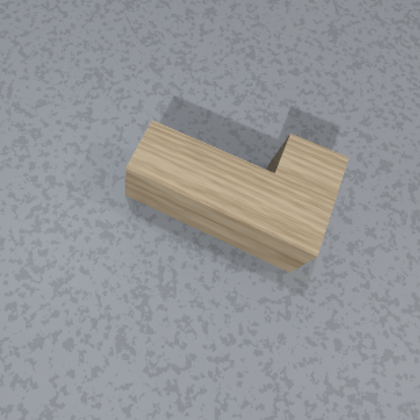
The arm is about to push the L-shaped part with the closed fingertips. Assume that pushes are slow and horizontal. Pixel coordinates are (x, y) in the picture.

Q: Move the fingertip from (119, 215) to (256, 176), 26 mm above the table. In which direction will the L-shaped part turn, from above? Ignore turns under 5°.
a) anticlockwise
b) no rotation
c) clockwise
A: c
